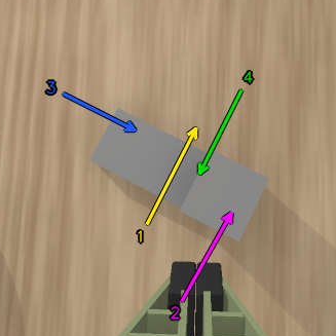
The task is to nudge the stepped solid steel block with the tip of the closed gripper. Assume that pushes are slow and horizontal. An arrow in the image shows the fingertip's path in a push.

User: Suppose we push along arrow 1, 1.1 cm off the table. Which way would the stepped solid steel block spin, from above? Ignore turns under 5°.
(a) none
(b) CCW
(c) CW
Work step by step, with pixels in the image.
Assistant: The push goes from [147, 223] to [195, 128].
In the image, it goes mostly up.
The center of mass is at [196, 181].
The push's line passes left of the center of mass.
Pushing up, left of the center of mass, turns it clockwise.
Answer: c
